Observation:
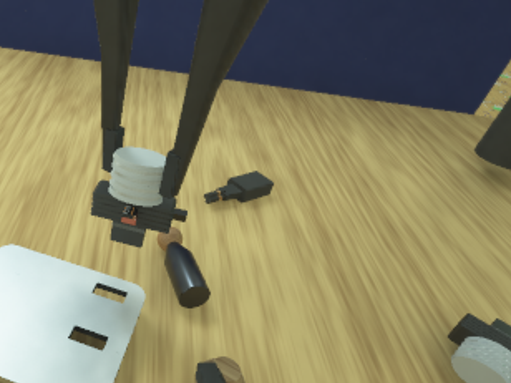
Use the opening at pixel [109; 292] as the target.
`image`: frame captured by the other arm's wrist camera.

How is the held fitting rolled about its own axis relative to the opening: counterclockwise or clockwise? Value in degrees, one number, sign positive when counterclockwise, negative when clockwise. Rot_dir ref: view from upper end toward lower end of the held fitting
5

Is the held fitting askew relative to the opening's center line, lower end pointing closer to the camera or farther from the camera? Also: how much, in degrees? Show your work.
If it were straight, the held fitting would be seen about 50° from end-on
It's seen about 50° from end-on
Its upper end leans 50 - 50 = 0°
So: 0°

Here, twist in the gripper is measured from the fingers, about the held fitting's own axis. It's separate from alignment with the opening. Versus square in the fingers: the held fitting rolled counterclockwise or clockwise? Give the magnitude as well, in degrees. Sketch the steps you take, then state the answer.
Across its lower end, its midline runs from (112, 235) to (142, 243)
Square in the fingers, that would run from (114, 232) to (140, 246)
So it's rolled about 20° counterclockwise
So: counterclockwise, 20°

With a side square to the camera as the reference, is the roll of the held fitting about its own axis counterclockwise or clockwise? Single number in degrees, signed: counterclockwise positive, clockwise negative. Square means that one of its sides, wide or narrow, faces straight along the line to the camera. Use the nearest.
-5

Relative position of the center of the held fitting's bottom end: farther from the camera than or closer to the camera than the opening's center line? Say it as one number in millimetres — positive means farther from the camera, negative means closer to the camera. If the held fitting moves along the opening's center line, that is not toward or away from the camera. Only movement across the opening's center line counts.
17.2

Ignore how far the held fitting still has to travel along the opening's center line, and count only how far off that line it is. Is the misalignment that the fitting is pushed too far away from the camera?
Yes

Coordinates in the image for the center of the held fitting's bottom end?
(127, 239)

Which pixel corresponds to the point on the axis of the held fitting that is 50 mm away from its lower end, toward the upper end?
(141, 163)

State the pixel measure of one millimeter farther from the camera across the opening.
1.3

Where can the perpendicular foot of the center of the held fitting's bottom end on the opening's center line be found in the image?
(115, 258)

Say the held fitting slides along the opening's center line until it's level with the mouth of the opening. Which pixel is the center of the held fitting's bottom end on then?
(121, 273)

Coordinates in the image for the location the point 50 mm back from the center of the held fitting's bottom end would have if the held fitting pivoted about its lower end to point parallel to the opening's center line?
(140, 162)

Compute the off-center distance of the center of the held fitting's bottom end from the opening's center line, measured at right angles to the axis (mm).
17.8 mm
